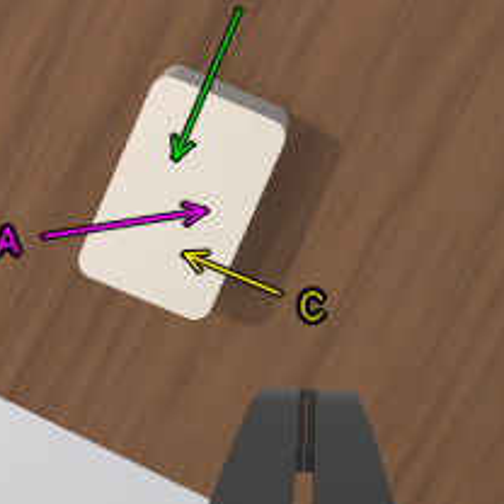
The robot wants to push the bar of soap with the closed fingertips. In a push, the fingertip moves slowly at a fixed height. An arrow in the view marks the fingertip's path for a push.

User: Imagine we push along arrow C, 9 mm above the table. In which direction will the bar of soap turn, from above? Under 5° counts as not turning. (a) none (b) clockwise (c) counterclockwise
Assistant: b
